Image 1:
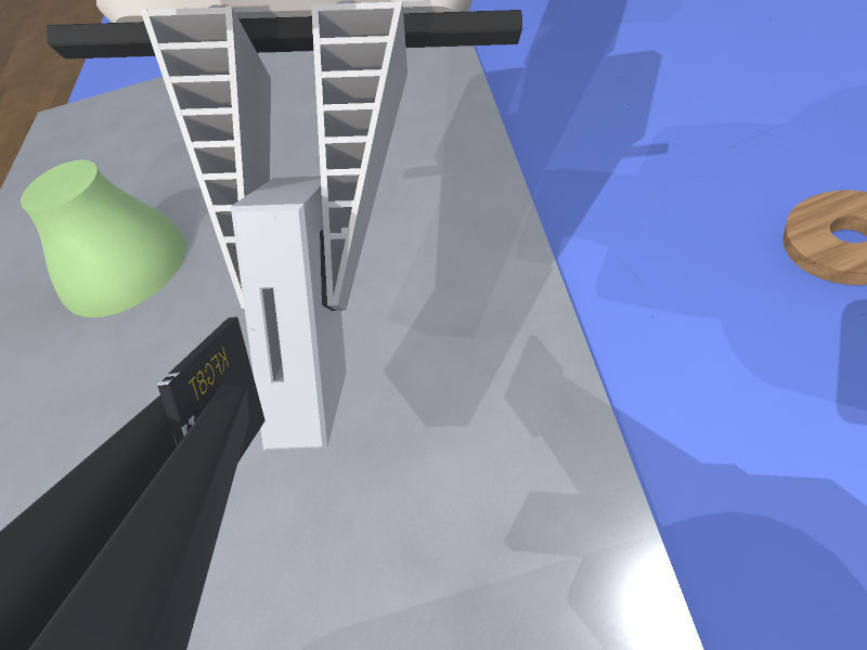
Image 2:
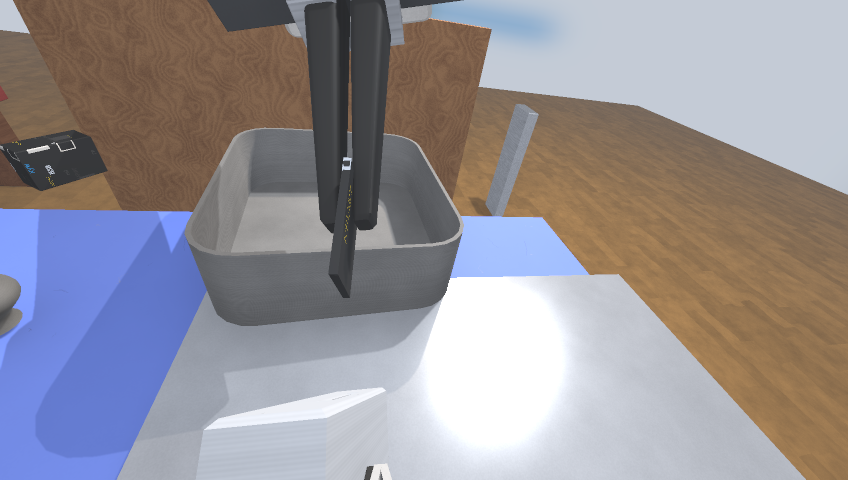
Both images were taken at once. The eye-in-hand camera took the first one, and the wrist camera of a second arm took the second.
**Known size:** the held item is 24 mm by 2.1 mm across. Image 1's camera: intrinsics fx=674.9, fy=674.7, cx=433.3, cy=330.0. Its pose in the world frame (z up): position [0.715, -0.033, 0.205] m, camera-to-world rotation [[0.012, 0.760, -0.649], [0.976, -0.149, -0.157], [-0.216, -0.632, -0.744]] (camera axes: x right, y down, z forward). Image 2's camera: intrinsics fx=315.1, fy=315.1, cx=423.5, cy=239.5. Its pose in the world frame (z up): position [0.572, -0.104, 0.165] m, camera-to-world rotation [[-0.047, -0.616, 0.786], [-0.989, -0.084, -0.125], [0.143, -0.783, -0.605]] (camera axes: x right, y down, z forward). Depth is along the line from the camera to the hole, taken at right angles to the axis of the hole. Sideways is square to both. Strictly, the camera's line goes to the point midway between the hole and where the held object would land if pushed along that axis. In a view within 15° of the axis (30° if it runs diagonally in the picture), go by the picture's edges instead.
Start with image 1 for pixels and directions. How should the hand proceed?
Tilt the held item's tail end 4 degrees right and 3 degrees towards the camera, pivoting on its leading end. Roll it 7 degrees clockwise, as seen from its tail end. Shift the held item 1 mm right and 2 mm away from the camera. Then guide it straight in.
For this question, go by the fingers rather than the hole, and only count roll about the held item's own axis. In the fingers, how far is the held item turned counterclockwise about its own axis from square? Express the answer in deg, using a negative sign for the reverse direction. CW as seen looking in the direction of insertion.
10
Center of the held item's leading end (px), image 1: (247, 370)
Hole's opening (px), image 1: (273, 337)
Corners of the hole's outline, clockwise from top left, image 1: (261, 289), (272, 288), (283, 382), (273, 382)
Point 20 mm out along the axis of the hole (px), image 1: (254, 369)
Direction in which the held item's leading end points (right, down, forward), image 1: [0.08, -0.35, 0.93]
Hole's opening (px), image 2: (341, 395)
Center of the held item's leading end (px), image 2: (340, 288)
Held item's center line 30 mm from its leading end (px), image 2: (351, 188)
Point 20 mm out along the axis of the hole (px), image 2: (342, 309)
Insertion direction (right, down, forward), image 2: [0.09, 0.92, -0.38]
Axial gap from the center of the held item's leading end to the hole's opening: 25 mm
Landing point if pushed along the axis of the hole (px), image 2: (338, 396)
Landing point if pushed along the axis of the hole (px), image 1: (271, 329)
